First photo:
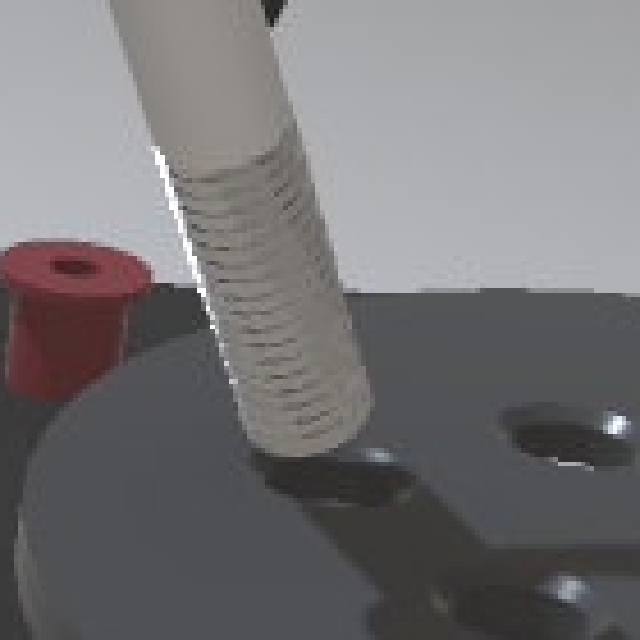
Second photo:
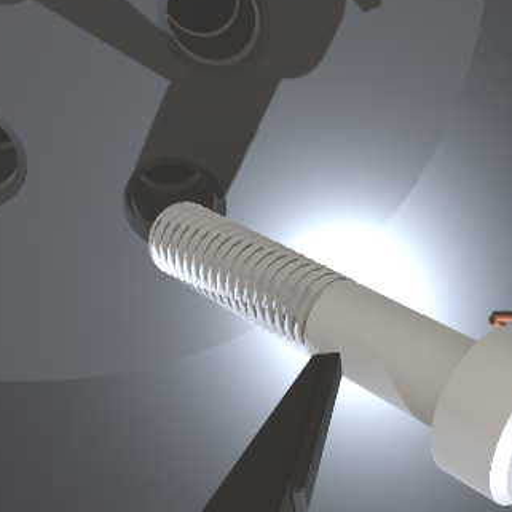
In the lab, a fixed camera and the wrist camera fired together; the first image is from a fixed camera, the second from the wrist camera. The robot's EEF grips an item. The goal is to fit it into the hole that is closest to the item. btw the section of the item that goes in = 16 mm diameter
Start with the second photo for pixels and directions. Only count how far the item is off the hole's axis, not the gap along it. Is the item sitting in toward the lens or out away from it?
out
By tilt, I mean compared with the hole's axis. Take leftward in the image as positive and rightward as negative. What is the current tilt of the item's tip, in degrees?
30°
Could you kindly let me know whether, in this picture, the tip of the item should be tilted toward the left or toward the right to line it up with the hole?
The tip should be tilted toward the right.
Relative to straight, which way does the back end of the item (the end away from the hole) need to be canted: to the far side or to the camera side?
Camera side
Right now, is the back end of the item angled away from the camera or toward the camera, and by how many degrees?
Away from the camera, 2 degrees
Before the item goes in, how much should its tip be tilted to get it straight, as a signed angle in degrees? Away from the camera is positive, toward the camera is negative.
+2°
